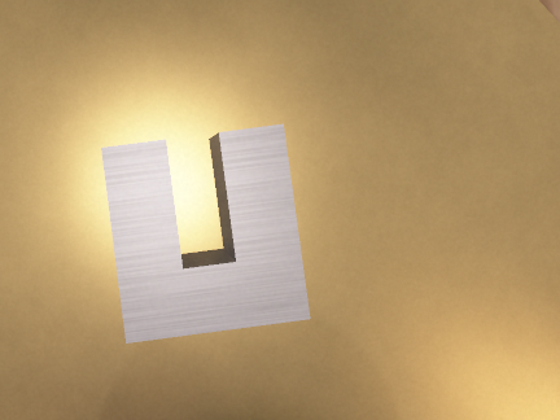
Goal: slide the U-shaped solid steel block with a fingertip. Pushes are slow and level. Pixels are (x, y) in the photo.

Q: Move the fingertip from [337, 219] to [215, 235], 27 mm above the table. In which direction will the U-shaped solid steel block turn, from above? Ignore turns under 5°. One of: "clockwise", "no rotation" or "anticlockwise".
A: no rotation
